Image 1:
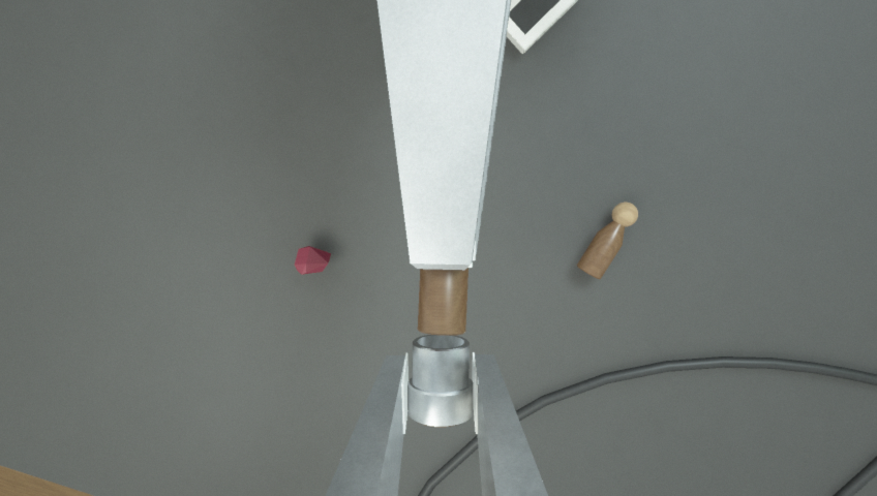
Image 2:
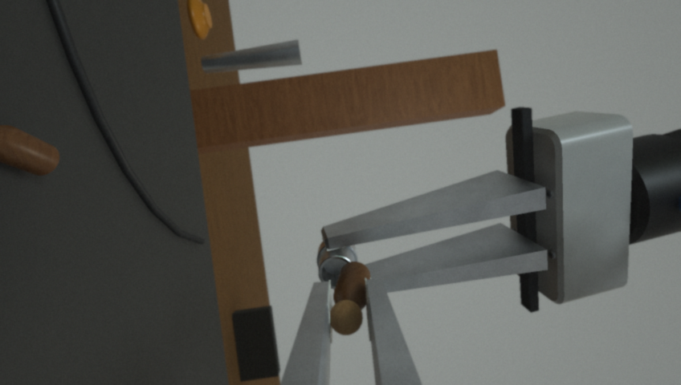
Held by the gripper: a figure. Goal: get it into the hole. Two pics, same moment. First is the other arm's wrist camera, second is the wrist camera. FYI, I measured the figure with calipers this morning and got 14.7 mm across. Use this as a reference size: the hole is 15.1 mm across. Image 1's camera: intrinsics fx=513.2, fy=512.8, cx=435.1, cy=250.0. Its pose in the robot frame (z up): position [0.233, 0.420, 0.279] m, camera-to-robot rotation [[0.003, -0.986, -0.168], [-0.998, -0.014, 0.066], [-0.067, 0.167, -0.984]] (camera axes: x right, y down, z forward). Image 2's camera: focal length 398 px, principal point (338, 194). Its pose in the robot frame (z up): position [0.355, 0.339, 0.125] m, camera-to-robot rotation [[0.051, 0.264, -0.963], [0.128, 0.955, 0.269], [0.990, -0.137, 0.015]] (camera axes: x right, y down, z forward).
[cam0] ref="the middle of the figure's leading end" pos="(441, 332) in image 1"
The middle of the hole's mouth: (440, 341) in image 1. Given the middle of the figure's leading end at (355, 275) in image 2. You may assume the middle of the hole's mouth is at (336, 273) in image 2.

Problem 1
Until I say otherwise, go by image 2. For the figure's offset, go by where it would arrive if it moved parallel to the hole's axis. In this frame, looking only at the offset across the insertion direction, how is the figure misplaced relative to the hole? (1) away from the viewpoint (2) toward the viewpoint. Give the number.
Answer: 2
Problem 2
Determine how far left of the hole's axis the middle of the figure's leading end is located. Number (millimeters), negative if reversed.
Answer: -8.9
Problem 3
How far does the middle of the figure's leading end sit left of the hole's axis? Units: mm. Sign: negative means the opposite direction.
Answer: -8.9
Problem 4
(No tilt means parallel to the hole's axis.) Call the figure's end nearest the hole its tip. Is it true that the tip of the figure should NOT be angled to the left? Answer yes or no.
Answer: no
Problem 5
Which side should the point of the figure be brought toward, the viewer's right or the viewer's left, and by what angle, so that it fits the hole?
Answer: The viewer's left, 7°
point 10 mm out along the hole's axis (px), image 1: (441, 310)
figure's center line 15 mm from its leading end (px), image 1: (443, 282)
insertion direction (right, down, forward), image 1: [-0.01, 0.99, 0.11]
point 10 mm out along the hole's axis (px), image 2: (336, 283)
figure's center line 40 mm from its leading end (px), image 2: (344, 322)
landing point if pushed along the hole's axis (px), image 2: (354, 269)
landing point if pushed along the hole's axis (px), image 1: (441, 349)
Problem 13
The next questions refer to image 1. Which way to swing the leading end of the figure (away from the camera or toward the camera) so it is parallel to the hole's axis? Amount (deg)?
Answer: away, 7°
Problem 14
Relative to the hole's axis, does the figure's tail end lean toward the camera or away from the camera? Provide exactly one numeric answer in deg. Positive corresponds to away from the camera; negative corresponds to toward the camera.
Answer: +7
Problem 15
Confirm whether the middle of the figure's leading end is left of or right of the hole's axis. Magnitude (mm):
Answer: right, 0.2 mm
